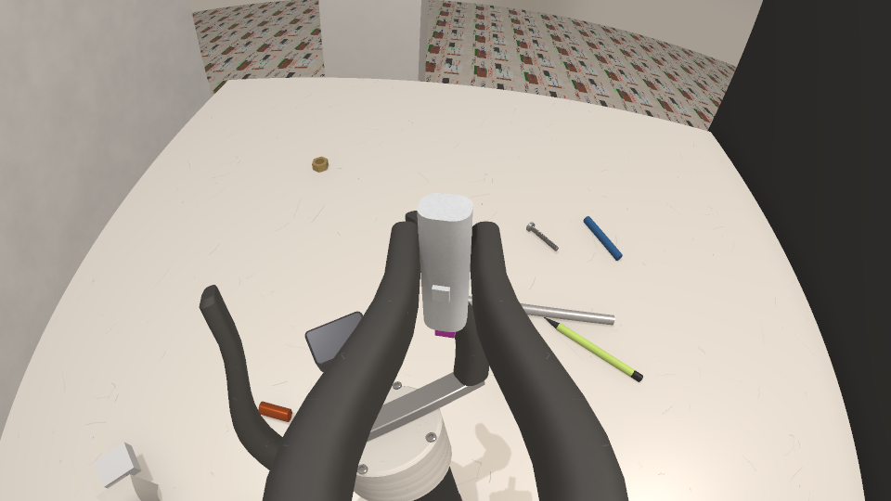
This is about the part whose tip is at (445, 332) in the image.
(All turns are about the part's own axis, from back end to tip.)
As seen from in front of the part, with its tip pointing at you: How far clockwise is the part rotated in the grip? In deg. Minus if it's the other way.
-11

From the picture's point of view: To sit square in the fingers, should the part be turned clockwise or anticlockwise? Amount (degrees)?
anticlockwise, 11°

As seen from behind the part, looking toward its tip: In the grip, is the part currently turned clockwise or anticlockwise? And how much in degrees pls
clockwise, 11°

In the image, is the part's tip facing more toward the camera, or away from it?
away

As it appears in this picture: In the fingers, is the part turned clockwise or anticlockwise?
clockwise
